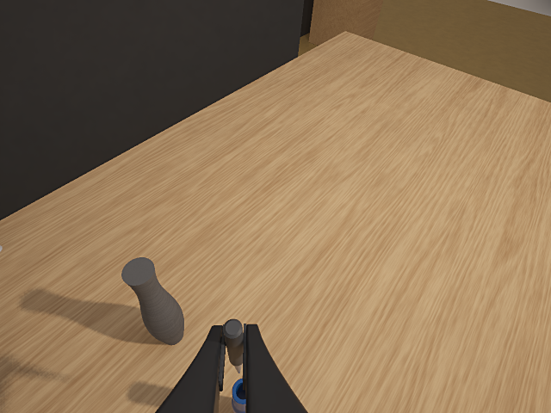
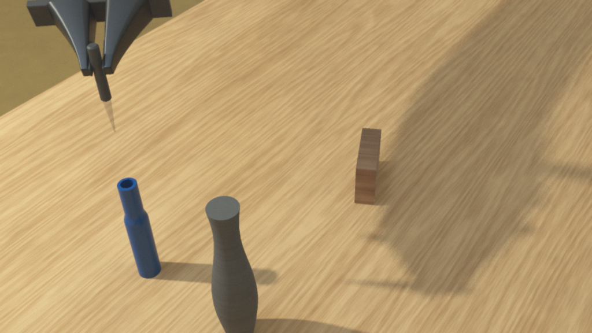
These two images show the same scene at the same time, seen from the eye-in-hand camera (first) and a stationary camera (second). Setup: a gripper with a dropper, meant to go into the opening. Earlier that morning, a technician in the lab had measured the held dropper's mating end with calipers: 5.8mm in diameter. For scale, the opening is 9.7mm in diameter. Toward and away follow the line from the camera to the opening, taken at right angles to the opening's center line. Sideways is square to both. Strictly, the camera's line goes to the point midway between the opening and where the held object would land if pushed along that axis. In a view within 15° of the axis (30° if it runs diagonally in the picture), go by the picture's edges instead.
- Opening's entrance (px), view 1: (243, 390)
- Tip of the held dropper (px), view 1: (239, 372)
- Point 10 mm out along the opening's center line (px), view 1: (242, 387)
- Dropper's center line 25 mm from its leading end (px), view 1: (237, 359)
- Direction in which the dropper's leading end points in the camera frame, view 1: [-0.05, 0.65, 0.76]
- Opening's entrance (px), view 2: (126, 183)
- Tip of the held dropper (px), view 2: (114, 131)
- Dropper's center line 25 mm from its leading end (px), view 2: (106, 101)
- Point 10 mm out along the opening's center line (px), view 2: (124, 173)
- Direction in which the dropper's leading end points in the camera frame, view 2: [0.03, 0.76, 0.65]
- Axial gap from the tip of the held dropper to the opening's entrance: 47 mm
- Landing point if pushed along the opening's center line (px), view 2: (128, 183)
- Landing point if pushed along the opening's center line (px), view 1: (241, 390)
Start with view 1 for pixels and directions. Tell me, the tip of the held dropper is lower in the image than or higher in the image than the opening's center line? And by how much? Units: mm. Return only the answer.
0 mm
